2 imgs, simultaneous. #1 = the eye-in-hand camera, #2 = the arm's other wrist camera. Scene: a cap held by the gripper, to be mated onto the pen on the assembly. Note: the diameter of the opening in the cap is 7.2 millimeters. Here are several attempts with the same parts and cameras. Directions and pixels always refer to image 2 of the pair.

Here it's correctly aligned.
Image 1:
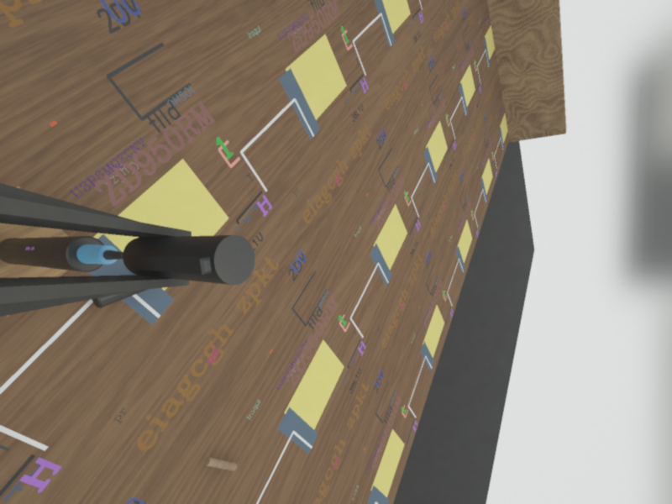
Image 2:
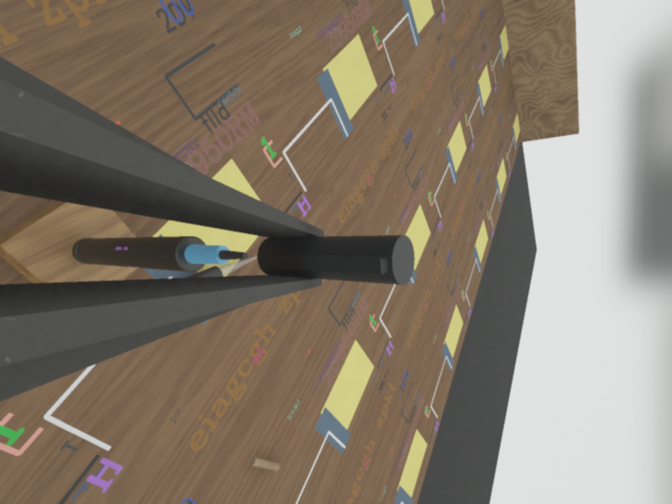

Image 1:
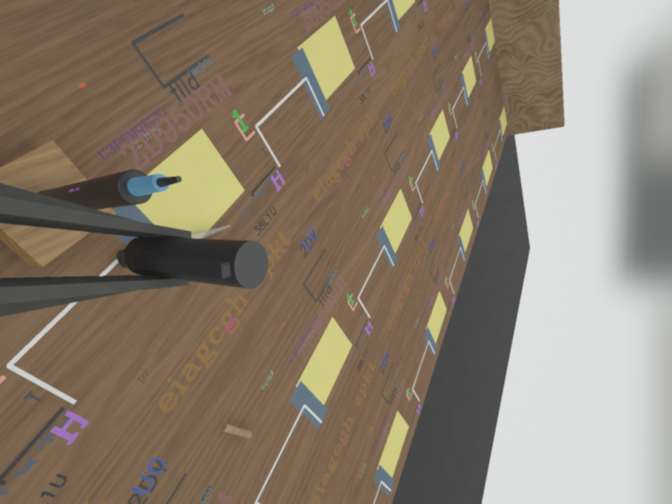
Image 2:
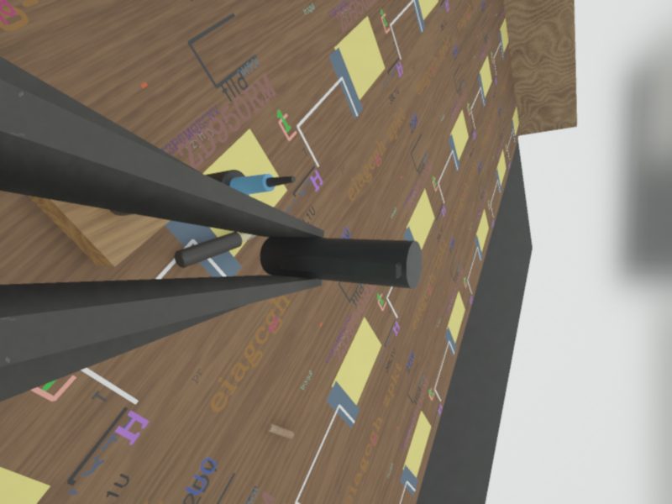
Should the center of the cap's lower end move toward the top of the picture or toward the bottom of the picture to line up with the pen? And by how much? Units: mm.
Up, 22.6 mm
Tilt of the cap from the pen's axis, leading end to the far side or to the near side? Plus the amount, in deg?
Near side, 5°
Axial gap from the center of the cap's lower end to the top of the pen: 5.5 mm
